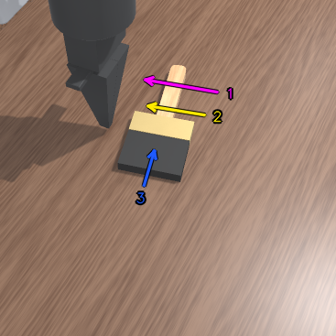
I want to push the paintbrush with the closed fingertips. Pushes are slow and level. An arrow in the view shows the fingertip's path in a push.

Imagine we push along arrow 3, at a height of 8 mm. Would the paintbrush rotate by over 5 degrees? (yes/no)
no
